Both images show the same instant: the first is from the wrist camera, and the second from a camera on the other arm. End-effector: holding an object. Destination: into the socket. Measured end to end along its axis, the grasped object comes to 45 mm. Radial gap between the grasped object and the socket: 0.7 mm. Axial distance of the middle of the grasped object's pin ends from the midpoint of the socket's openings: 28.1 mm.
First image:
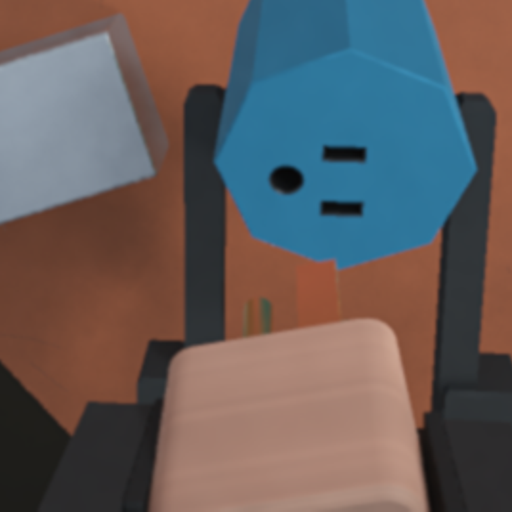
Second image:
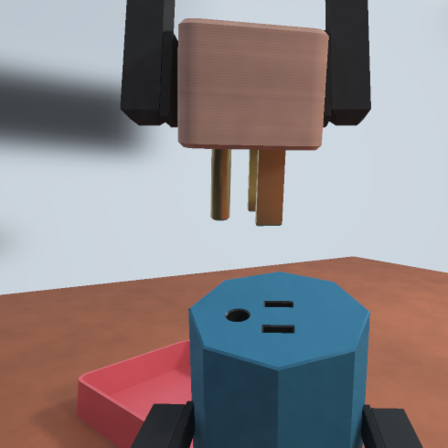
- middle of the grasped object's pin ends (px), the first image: (293, 300)
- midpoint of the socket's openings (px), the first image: (316, 181)
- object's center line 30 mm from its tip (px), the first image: (296, 471)
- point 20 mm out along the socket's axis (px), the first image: (317, 253)
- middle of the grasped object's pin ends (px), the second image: (243, 218)
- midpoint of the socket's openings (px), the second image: (259, 315)
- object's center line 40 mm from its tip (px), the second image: (248, 53)
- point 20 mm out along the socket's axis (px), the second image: (259, 245)
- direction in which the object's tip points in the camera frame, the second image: [-0.04, 0.98, 0.18]
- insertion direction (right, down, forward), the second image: [-0.01, 0.98, 0.18]
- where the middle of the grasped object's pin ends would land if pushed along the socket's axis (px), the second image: (244, 320)
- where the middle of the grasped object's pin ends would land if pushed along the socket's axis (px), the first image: (296, 192)
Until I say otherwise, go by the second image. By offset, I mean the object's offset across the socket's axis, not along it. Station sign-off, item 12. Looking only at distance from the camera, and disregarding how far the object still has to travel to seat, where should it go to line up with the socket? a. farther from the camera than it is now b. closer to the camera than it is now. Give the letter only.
a
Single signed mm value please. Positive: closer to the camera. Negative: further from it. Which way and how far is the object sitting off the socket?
2
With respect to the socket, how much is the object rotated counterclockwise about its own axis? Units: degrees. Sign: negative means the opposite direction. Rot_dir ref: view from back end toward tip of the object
13
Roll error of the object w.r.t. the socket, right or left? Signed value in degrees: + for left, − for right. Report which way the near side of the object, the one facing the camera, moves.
-13
